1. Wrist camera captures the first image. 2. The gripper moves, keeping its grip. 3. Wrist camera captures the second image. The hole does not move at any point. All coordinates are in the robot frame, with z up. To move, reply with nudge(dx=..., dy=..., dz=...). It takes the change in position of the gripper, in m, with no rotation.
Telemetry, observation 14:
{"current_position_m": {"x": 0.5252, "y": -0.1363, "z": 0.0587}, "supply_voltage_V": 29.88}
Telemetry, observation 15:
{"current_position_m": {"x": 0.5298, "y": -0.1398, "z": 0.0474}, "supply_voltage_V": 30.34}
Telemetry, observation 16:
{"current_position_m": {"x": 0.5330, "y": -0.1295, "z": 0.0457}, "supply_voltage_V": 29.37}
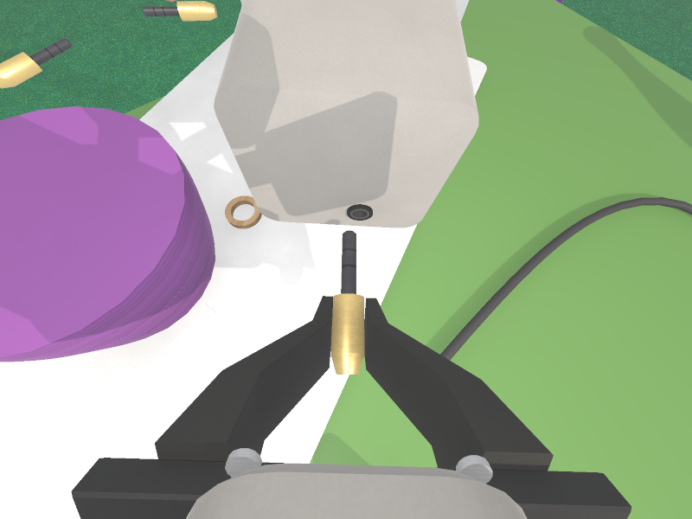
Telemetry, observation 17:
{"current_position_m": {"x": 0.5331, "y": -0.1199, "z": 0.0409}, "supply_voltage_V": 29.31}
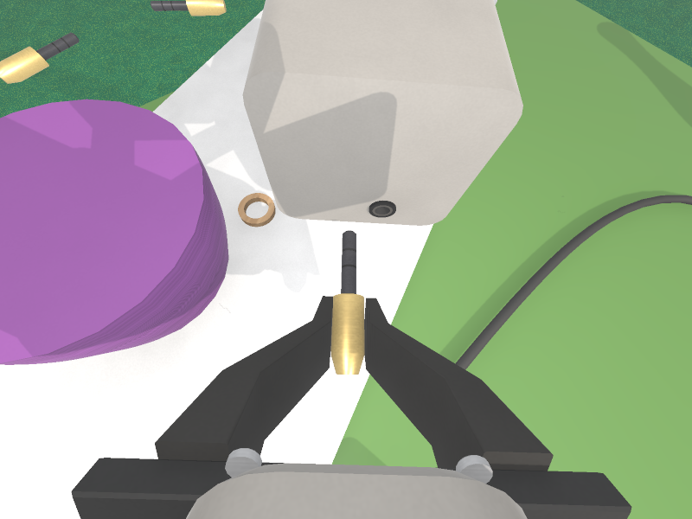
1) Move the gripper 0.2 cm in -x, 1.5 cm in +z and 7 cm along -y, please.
nudge(dx=-0.0020, dy=-0.0700, dz=0.0150)
